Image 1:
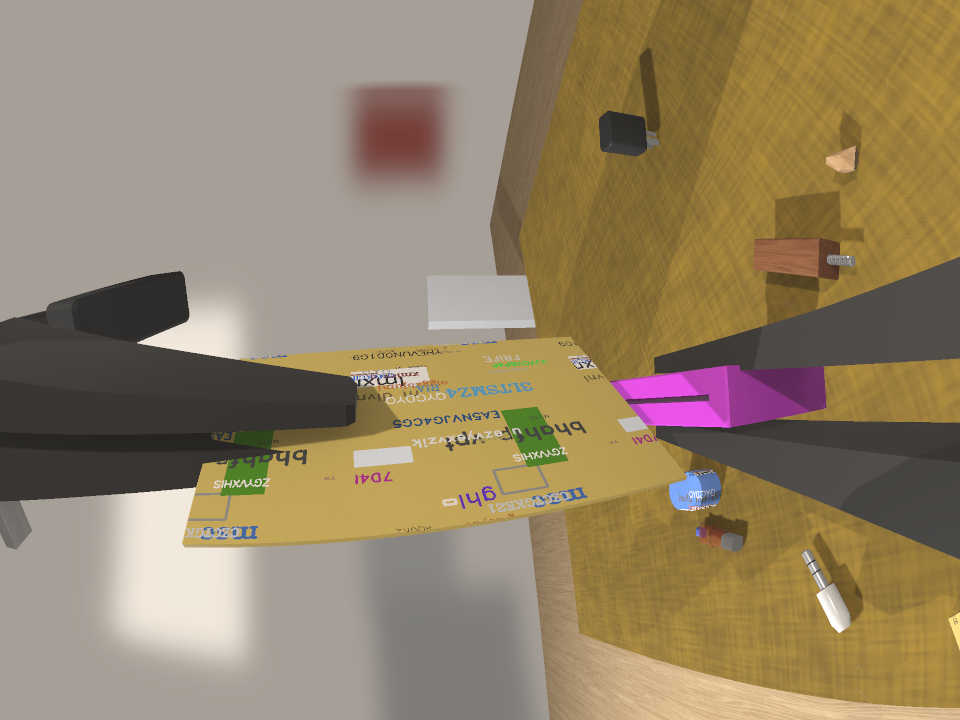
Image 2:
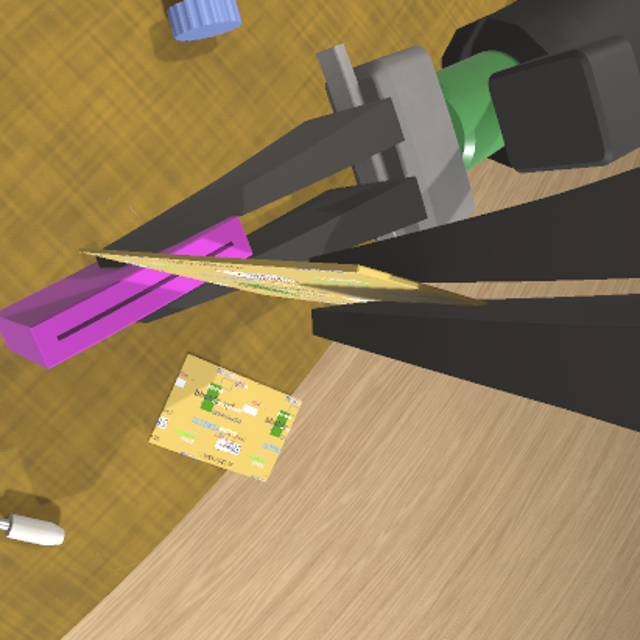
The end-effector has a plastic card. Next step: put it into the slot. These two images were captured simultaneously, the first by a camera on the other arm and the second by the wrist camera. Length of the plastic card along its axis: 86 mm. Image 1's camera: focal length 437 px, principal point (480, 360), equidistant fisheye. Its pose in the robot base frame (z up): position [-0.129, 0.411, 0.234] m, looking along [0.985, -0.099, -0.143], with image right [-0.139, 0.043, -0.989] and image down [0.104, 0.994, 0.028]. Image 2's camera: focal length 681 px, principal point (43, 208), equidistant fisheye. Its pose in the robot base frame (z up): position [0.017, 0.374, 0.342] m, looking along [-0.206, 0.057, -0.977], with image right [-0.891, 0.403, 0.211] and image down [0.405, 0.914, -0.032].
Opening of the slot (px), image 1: (632, 401)
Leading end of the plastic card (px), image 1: (619, 395)
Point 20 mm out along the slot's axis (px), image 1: (558, 407)
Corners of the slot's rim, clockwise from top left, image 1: (583, 401), (705, 394), (705, 401), (583, 405)
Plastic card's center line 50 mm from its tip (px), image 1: (392, 419)
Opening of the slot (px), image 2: (151, 288)
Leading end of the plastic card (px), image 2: (179, 273)
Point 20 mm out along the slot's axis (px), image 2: (191, 292)
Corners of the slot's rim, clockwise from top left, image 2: (60, 334), (228, 242), (230, 246), (62, 339)
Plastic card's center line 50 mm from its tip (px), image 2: (318, 288)
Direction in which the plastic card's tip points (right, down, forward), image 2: [-0.33, 0.03, 0.94]
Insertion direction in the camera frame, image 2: [-0.31, 0.07, 0.95]
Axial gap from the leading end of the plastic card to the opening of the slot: 7 mm
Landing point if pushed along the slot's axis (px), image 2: (165, 272)
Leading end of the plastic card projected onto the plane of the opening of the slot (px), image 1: (644, 393)

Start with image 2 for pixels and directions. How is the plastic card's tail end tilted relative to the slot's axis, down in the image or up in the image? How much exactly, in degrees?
Down, 2.0 degrees

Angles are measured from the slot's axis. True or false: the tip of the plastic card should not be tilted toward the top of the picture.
True

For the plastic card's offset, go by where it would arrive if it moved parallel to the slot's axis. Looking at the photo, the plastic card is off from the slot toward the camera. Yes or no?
No

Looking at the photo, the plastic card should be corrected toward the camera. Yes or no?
Yes

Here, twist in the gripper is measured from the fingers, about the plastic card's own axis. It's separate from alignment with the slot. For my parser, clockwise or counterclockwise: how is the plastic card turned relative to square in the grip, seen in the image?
clockwise

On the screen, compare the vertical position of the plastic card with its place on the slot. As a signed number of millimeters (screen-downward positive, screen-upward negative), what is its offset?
-4 mm

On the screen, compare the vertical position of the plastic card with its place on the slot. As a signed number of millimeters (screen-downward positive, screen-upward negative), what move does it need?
+4 mm

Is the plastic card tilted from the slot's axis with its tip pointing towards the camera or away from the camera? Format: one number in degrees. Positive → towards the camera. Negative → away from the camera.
1.3

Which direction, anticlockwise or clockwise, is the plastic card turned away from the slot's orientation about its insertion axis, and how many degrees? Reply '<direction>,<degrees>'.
clockwise,37.2

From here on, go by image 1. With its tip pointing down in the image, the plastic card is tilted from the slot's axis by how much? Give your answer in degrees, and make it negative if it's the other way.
-2.4

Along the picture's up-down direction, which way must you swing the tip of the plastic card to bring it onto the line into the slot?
Downward
